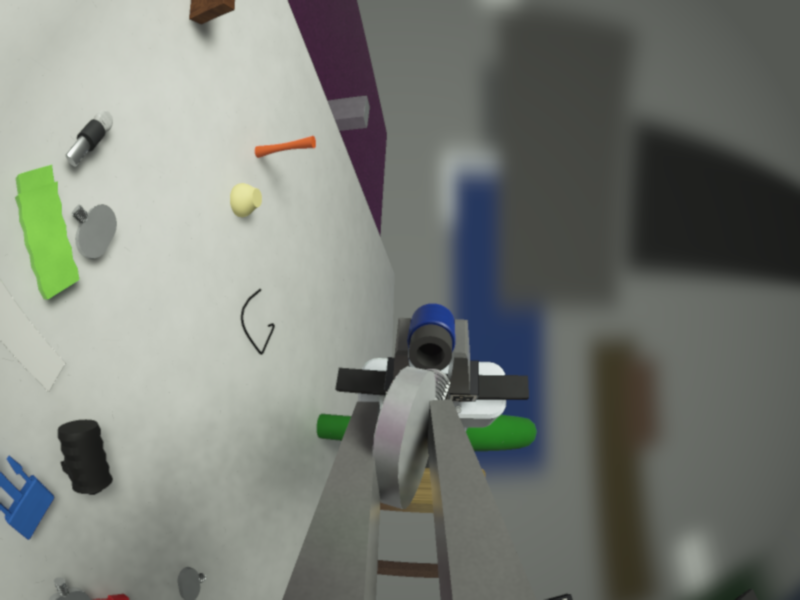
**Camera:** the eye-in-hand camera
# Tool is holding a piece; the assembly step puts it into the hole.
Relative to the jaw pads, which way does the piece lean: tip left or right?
right
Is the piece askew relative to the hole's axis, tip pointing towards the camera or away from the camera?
towards
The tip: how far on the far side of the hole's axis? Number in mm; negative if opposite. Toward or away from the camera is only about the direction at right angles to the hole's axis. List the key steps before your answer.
Tip at [434, 380], hole at [430, 355]
Gap along the axis ≈ 21.9 mm
Pushed straight in, it lands at [436, 343]
Its miss has a component of 11.8 px towards the camera
Scale that way ≈ 2.28 px/mm
Offset = 11.8 / 2.28 = 5.2 mm
Answer: -5.2
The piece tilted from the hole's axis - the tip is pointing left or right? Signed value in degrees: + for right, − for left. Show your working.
Tip at [434, 380]
30 mm back along its center line: [401, 457]
If it were straight, that would be at [429, 456]
The difference has a component of 28.0 px left
At about 4.16 px/mm, that's 28.0 / 4.16 = 6.7 mm
Its back end leans asin(6.7 / 30) = 13° that way, so its tip points right
Answer: +13
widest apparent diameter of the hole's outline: 28 px
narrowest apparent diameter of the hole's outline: 24 px
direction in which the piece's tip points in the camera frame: [0.34, -0.47, 0.81]
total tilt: 14°
